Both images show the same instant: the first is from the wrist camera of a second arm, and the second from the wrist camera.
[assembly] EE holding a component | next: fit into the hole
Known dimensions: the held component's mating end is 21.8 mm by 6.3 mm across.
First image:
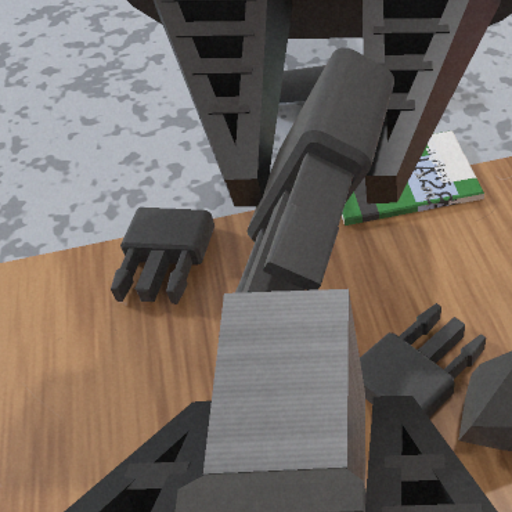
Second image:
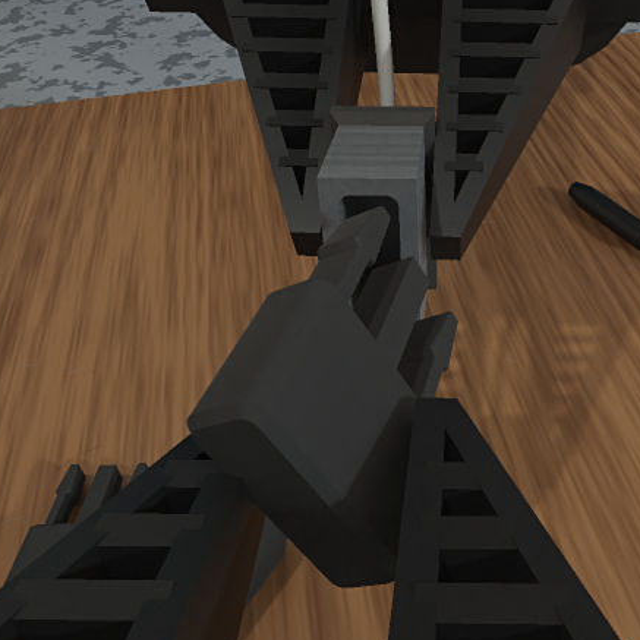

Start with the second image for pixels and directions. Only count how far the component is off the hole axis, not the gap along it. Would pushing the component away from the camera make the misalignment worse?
No
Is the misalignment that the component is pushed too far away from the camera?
No
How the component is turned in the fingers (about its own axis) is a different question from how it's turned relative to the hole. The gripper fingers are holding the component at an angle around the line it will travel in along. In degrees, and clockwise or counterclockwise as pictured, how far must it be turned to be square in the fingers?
28.7 degrees, clockwise
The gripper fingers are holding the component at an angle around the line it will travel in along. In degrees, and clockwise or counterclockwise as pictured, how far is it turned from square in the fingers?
28.7 degrees, counterclockwise
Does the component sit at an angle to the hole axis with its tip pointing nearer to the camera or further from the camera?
Nearer
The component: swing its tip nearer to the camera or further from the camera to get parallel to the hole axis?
Further
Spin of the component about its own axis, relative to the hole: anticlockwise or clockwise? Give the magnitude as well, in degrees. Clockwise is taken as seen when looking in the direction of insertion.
28.5° anticlockwise
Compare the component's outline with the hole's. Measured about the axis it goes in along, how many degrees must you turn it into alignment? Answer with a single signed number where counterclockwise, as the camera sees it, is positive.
-28.5 degrees
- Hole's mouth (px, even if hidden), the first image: (305, 351)
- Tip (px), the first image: (266, 312)
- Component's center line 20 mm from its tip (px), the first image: (307, 191)
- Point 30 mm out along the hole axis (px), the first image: (313, 157)
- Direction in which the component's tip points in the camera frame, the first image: [-0.14, 0.78, -0.60]
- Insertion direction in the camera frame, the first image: [0.05, 0.85, -0.52]
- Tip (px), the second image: (402, 273)
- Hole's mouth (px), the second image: (372, 273)
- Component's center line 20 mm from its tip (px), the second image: (352, 385)
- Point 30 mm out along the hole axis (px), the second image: (339, 432)
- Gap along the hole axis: 0.40 cm
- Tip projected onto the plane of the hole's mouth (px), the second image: (404, 257)
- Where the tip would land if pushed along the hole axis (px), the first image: (263, 343)
